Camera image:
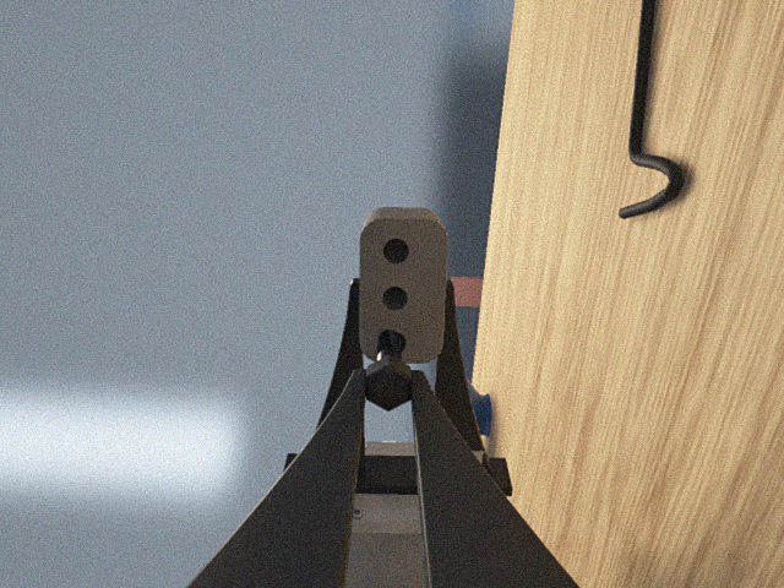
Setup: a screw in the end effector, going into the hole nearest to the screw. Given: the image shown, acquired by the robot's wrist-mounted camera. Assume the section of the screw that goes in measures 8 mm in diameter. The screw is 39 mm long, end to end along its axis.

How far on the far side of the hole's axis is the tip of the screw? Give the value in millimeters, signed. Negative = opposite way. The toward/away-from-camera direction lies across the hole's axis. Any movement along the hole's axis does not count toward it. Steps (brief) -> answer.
Tip at [389, 339], hole at [394, 343]
Gap along the axis ≈ 0.3 mm
Pushed straight in, it lands at [389, 339]
Its miss has a component of 4.0 px toward the camera
Scale that way ≈ 2.63 px/mm
Offset = 4.0 / 2.63 = 1.5 mm
Answer: -1.5

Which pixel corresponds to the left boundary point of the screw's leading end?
[378, 339]

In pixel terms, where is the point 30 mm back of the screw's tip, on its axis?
[388, 375]

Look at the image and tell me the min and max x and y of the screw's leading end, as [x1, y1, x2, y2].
[378, 329, 400, 349]

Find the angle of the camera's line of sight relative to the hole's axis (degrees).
23 degrees

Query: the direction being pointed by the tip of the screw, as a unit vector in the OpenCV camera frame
[0.00, -0.26, 0.96]

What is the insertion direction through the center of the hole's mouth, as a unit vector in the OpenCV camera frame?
[0.01, -0.30, 0.95]
